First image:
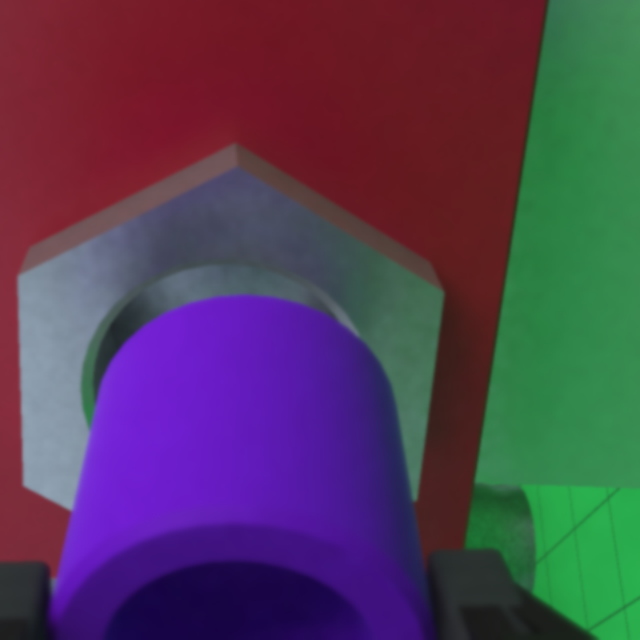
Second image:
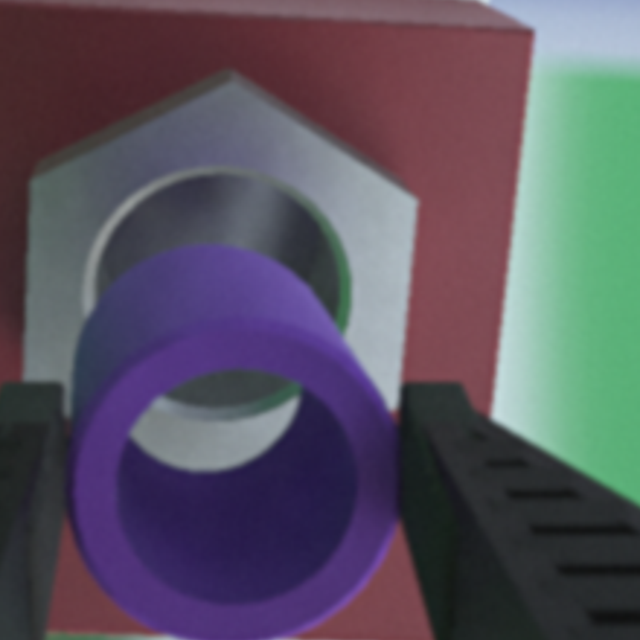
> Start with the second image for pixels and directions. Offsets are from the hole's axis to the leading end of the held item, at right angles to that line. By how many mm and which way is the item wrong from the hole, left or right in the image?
2 mm left
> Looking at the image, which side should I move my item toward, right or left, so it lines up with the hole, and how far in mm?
Right, 2 mm
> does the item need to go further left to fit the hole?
no
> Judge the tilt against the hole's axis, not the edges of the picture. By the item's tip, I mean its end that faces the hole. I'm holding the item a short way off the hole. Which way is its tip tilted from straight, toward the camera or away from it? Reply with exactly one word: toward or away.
away
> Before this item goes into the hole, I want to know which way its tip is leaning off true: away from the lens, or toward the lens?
Away from the lens
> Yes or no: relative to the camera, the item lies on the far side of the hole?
Yes
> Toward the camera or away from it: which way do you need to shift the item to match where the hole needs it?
Toward
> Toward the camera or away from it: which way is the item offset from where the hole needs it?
Away
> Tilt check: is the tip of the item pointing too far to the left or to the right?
left
